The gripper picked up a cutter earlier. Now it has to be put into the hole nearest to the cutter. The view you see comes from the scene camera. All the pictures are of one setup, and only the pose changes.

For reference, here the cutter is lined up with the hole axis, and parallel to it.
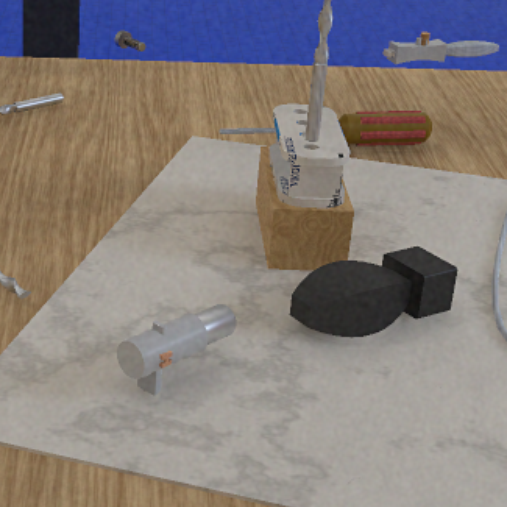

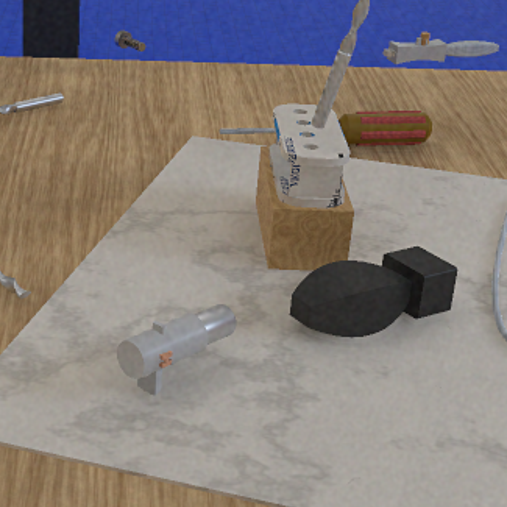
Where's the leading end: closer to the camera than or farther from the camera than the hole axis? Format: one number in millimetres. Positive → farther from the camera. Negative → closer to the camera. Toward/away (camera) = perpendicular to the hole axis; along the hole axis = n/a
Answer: -0.2

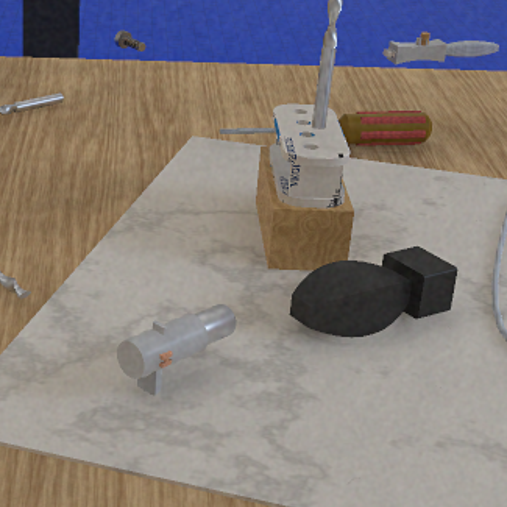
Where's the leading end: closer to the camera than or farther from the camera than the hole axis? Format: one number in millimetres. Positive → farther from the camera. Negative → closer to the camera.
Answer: -0.3
